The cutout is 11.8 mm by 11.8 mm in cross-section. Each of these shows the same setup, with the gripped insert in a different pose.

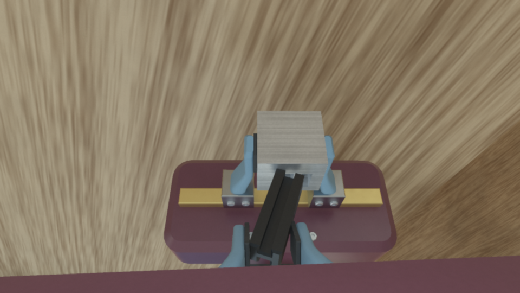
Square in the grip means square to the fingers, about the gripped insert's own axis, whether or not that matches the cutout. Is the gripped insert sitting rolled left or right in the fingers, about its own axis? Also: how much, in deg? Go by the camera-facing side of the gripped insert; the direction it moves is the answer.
1° right
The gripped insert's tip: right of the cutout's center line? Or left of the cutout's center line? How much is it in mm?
3 mm left

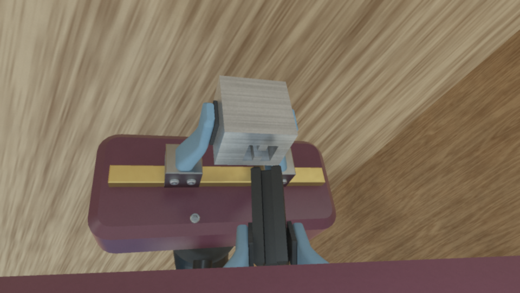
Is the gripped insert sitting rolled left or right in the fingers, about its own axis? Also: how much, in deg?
8° left
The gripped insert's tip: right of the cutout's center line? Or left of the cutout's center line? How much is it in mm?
2 mm right

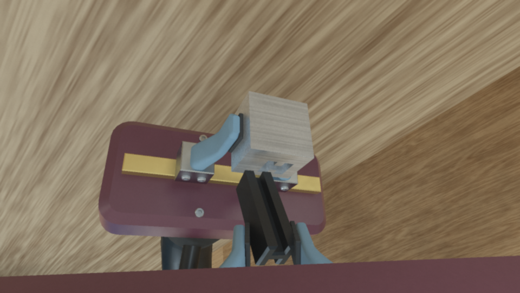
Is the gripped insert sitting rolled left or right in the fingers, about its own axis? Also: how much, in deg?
22° right
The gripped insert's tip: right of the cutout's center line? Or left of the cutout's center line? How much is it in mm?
10 mm left

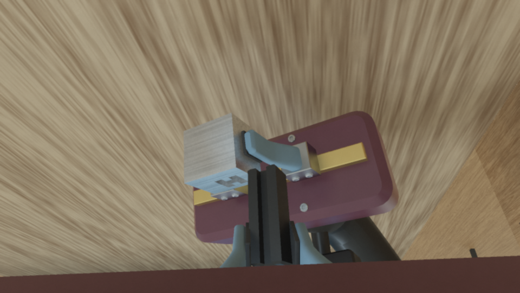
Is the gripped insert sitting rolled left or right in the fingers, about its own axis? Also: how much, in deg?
25° left
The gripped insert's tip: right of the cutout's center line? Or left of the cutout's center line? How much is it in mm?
15 mm right

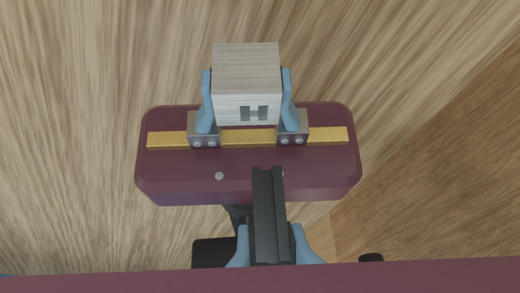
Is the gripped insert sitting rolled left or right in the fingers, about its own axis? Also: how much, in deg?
0°
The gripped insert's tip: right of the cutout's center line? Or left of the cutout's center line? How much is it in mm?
4 mm right

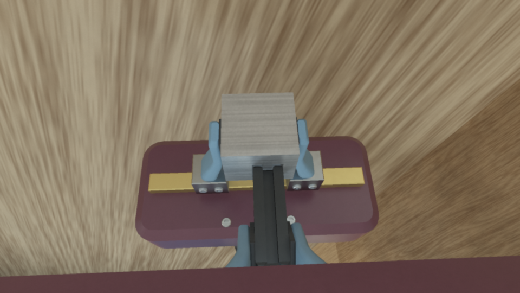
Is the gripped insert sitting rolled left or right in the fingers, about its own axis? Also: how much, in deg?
0°
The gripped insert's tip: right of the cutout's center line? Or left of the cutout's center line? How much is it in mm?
0 mm

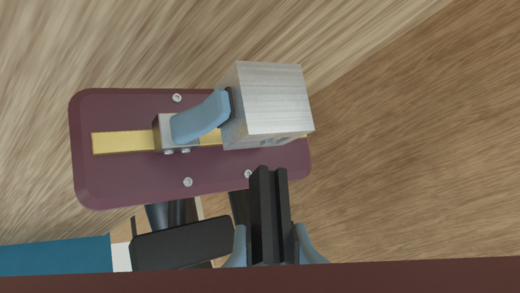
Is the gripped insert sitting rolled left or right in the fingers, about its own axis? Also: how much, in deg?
21° right
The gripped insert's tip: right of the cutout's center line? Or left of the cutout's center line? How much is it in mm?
4 mm left

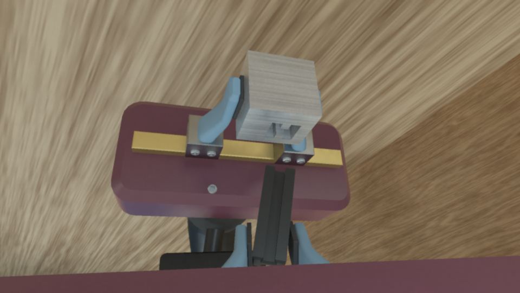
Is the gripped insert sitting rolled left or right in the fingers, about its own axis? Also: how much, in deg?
0°
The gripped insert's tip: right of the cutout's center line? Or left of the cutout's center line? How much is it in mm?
2 mm left
